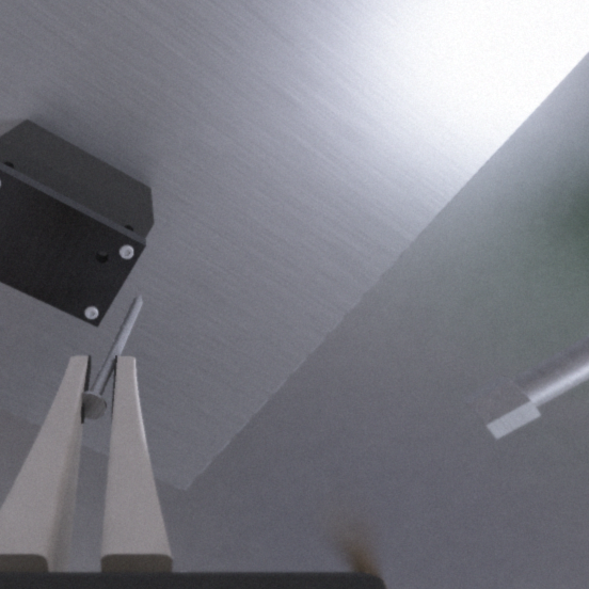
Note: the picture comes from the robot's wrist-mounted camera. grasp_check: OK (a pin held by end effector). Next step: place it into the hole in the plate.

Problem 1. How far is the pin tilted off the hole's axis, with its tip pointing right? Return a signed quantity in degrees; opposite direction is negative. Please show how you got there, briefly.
Tip at (140, 295)
50 mm back along its center line: (107, 368)
If it were straight, that would be at (140, 371)
The difference has a component of 33.6 px left
At about 3.4 px/mm, that's 33.6 / 3.4 = 9.9 mm
Its tail end leans asin(9.9 / 50) = 11° that way, so its tip points right
Final answer: 11
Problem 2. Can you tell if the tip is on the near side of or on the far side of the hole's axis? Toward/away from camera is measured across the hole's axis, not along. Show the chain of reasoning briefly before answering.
Tip at (140, 295), hole at (102, 257)
Gap along the axis ≈ 7.9 mm
Pushed straight in, it lands at (140, 286)
Its miss has a component of 26.2 px to the far side
Scale that way ≈ 2.34 px/mm
Offset = 26.2 / 2.34 = 11.2 mm
Final answer: Far side
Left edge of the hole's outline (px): (95, 256)
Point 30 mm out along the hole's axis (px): (96, 291)
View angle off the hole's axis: 23 degrees
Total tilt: 11 degrees
